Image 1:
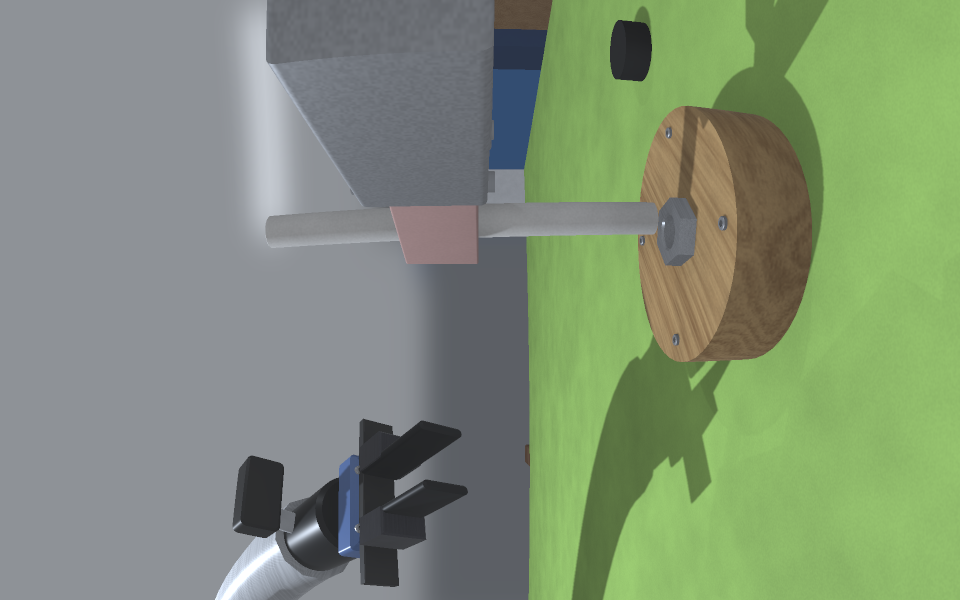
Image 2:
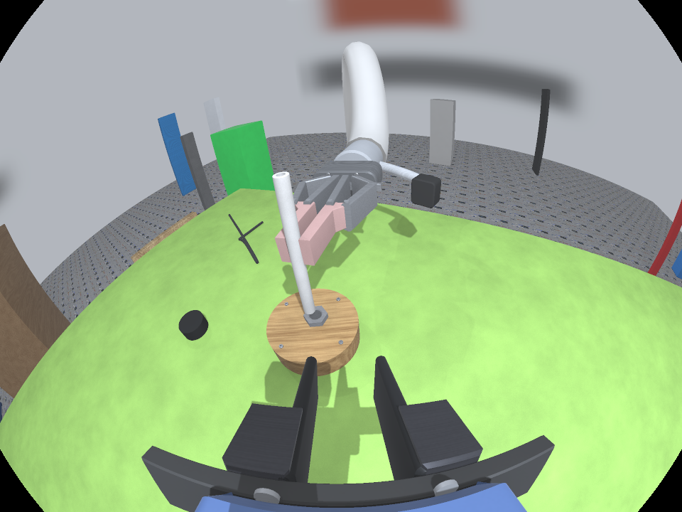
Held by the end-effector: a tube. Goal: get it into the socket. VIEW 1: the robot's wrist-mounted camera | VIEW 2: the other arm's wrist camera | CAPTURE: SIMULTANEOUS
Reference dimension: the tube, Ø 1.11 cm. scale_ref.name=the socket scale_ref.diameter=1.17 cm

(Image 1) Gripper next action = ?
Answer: Move the tube 4.4 mm toward the bottom of the picture and 2.6 mm toward the viewer. Then guide it straight in.
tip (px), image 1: [652, 218]
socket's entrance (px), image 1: [667, 231]
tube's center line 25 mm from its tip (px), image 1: [583, 218]
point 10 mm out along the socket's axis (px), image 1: [640, 230]
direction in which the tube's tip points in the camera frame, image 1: [1.00, -0.04, 0.02]
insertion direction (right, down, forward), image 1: [1.00, 0.00, 0.00]
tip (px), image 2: [309, 309]
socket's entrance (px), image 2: [315, 314]
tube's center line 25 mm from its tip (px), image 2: [305, 292]
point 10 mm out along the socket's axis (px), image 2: [313, 307]
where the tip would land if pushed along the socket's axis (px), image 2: [310, 313]
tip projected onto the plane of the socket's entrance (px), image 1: [665, 218]
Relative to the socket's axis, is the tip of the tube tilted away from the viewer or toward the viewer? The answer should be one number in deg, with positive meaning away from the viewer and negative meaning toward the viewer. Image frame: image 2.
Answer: 1
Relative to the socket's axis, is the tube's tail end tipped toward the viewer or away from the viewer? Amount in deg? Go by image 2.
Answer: toward, 1 degree
